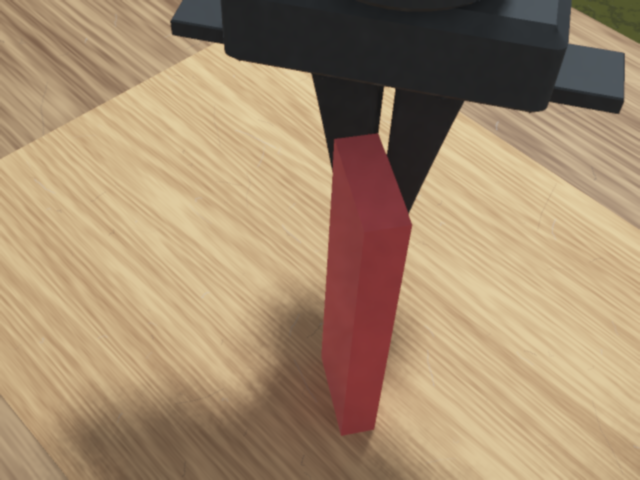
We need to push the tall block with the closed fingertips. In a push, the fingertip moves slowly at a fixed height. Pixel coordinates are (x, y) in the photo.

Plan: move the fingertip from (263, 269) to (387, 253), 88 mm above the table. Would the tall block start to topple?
Yes.
